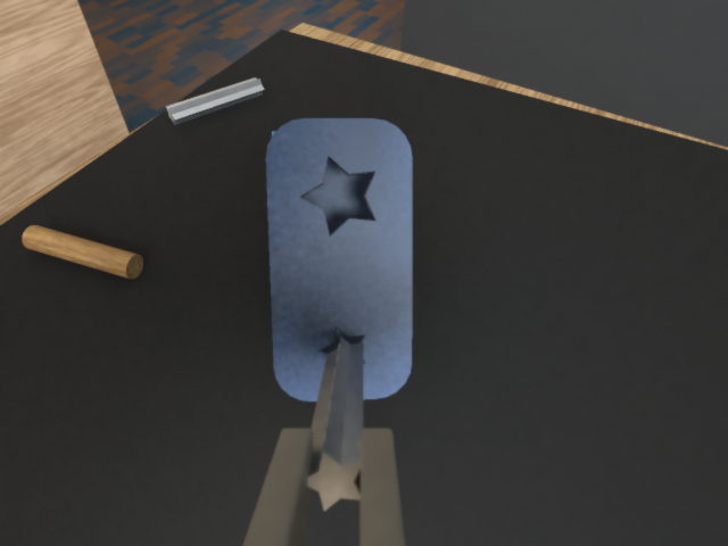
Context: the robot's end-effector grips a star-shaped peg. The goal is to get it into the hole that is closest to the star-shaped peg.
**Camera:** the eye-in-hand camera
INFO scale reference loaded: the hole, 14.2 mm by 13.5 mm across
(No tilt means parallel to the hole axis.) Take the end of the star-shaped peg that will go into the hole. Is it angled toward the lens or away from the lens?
Toward the lens
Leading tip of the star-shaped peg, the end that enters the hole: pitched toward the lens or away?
Toward the lens
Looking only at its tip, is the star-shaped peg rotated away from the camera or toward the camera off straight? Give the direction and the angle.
Toward the camera, 2°
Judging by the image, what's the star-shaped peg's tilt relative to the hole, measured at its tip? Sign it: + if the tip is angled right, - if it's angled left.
5°
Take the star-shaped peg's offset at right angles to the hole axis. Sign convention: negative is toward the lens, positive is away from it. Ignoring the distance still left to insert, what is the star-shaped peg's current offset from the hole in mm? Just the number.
-1.1
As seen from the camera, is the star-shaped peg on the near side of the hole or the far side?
near
